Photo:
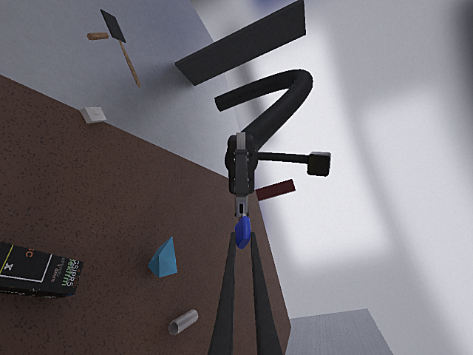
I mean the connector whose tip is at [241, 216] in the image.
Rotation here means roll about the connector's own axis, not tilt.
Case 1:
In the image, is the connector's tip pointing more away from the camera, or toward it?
away
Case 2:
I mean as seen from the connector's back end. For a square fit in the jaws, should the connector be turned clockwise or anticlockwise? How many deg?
32 degrees anticlockwise
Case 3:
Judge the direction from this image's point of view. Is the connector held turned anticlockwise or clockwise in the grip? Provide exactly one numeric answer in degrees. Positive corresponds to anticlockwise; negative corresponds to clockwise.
-32
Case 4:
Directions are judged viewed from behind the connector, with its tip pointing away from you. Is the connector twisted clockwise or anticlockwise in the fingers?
clockwise
